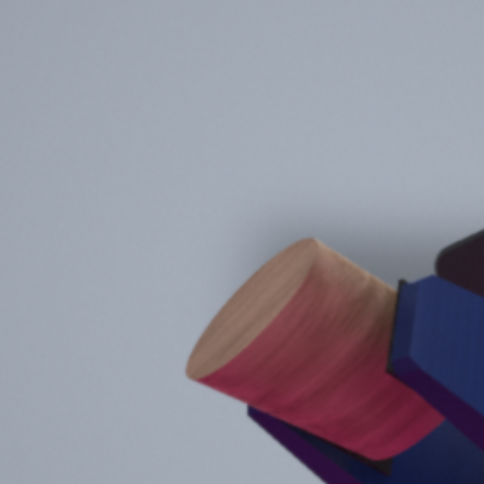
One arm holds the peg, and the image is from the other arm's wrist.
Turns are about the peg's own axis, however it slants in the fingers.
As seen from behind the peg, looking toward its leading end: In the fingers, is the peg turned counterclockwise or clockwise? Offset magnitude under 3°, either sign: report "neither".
Clockwise
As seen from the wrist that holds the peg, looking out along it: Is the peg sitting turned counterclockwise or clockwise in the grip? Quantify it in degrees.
Clockwise, 30°
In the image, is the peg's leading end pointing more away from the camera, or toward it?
Toward
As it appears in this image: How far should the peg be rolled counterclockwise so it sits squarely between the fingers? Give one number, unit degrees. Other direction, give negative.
-30
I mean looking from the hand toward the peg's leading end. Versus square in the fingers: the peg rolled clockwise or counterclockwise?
Clockwise
